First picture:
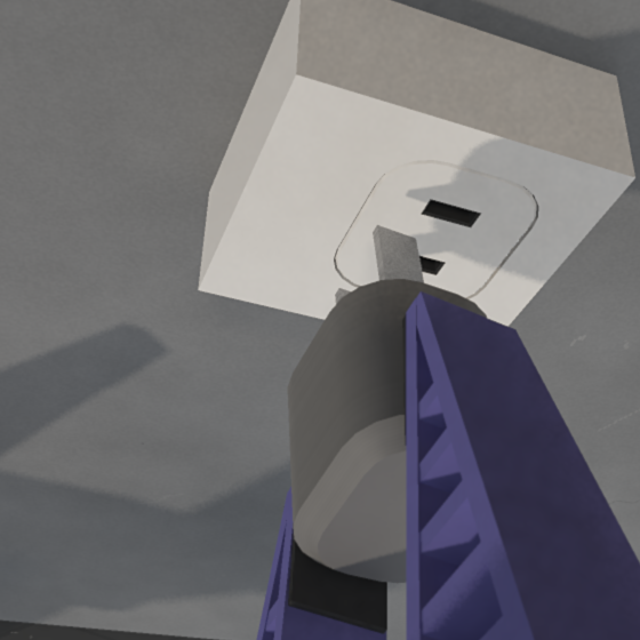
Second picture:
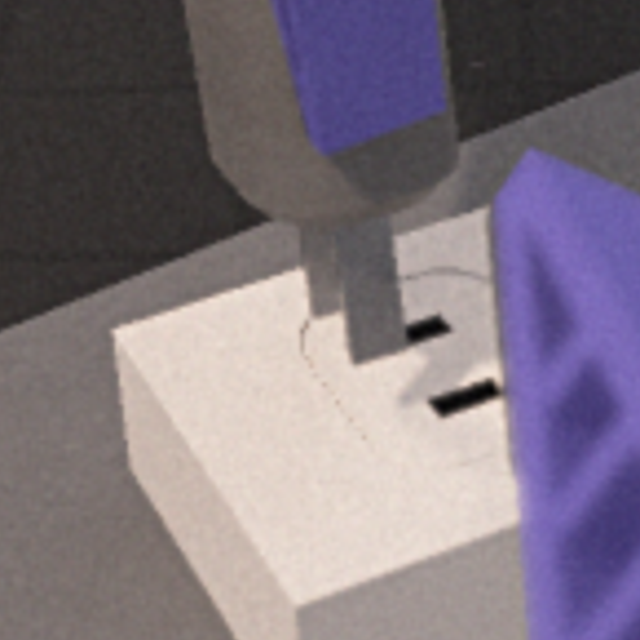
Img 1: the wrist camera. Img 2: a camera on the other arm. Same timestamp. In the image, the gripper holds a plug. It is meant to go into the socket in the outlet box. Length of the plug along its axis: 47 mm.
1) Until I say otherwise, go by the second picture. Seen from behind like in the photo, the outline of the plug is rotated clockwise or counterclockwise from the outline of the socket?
clockwise
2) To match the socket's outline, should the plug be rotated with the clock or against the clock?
against
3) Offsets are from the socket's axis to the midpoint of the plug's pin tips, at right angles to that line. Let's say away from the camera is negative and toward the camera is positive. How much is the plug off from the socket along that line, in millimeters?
+4.3 mm
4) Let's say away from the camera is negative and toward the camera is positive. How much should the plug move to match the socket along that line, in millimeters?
-4.3 mm
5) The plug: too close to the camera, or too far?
Too close
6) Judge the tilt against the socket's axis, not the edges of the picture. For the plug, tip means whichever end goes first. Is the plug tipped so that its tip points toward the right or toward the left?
Its tip points toward the right.
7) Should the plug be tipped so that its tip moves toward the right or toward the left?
Its tip should move toward the left.
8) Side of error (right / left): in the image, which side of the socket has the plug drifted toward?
Left
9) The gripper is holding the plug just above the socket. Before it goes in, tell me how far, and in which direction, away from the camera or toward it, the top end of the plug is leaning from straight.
12 degrees, away from the camera
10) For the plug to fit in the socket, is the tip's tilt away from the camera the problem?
No
